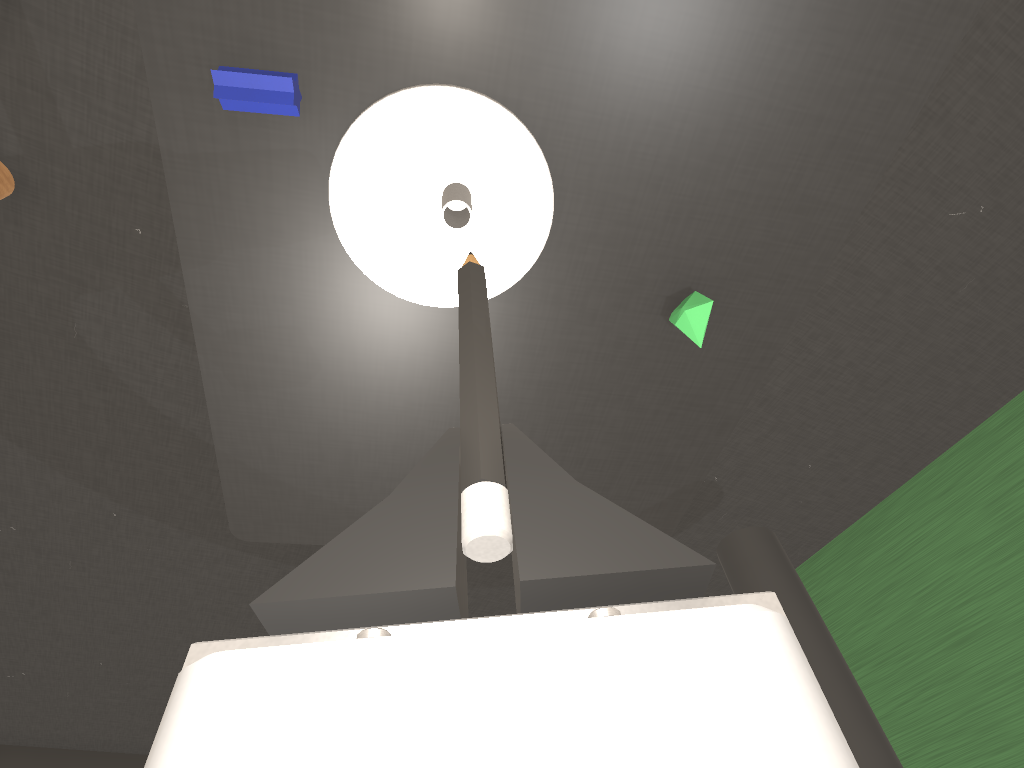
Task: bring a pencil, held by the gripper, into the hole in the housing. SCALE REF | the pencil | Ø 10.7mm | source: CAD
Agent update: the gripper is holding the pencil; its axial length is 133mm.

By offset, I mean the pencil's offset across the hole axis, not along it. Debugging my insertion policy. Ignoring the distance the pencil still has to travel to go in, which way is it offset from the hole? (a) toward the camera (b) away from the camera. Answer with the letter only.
a
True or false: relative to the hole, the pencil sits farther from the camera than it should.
False
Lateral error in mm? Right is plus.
6 mm
